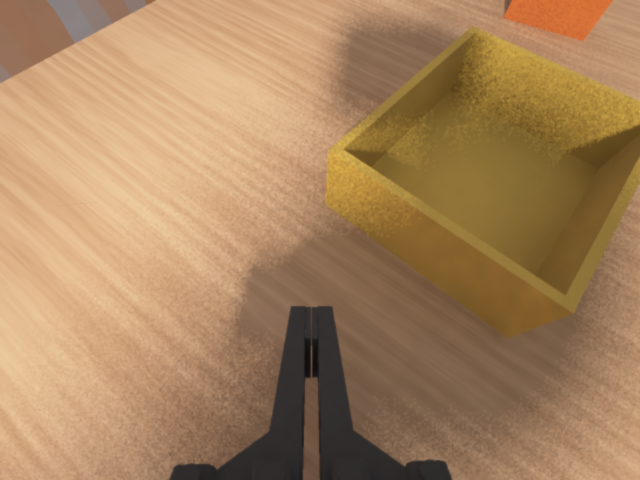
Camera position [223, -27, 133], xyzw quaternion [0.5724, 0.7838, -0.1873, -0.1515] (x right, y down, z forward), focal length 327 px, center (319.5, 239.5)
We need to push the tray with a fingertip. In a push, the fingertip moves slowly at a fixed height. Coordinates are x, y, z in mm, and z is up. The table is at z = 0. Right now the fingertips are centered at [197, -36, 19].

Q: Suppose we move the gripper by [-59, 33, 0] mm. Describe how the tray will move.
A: It slides along with almost no turn.

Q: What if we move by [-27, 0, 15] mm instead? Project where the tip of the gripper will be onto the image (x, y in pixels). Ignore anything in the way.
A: [336, 239]

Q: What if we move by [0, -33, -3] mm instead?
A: [226, 299]
